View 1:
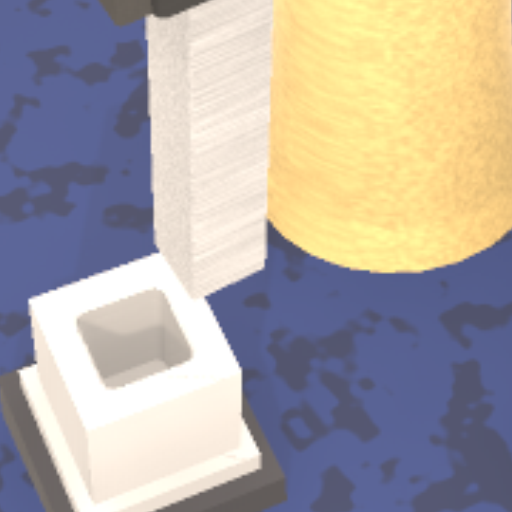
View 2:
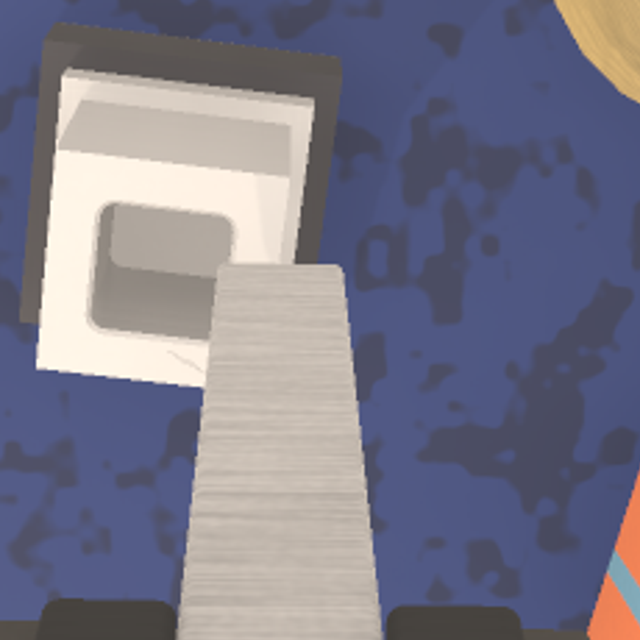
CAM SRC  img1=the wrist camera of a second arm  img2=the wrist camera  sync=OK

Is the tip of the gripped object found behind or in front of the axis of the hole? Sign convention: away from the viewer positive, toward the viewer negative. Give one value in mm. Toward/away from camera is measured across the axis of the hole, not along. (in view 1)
4
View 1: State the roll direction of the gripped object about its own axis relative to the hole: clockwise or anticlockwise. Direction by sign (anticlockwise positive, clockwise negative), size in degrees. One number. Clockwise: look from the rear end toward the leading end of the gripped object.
6
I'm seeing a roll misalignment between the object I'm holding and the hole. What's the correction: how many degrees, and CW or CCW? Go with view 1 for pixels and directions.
6° CW
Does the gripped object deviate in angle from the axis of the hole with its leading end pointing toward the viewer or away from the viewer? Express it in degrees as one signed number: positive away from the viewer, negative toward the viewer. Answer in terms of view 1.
-1
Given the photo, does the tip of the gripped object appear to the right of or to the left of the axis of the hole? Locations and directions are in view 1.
right
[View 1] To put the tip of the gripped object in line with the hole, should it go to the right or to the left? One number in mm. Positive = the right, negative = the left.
-10
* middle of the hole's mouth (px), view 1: (134, 335)
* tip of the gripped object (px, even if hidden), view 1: (209, 255)
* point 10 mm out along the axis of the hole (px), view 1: (131, 291)
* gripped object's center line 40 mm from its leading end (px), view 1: (208, 42)
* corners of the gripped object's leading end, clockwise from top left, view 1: (157, 243), (224, 213), (262, 267), (194, 299)
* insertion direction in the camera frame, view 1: [-0.04, 0.64, 0.76]
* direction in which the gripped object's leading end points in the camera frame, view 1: [-0.04, 0.66, 0.75]
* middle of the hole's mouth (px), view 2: (161, 274)
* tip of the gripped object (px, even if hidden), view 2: (279, 321)
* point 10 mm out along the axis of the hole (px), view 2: (152, 312)
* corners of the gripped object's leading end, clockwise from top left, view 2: (223, 266), (337, 268), (334, 375), (222, 374)
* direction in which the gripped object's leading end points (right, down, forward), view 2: [-0.01, -0.27, 0.96]
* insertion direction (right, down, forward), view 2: [0.00, -0.29, 0.96]
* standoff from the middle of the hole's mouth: 11 mm
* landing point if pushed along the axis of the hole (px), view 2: (280, 280)
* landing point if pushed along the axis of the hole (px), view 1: (209, 302)
